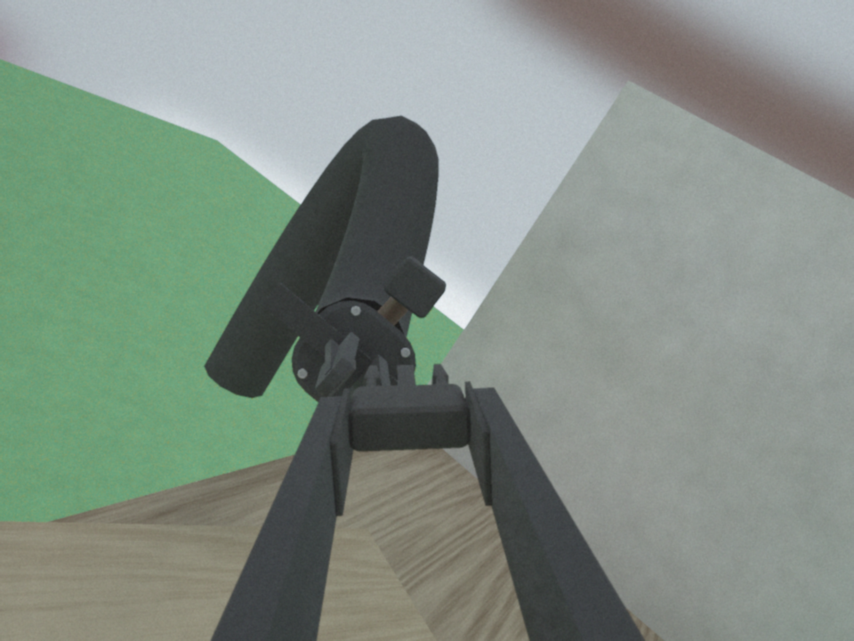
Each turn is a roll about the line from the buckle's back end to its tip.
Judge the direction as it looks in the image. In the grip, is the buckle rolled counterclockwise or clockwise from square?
Clockwise

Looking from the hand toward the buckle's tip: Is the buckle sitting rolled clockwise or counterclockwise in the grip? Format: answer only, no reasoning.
Clockwise
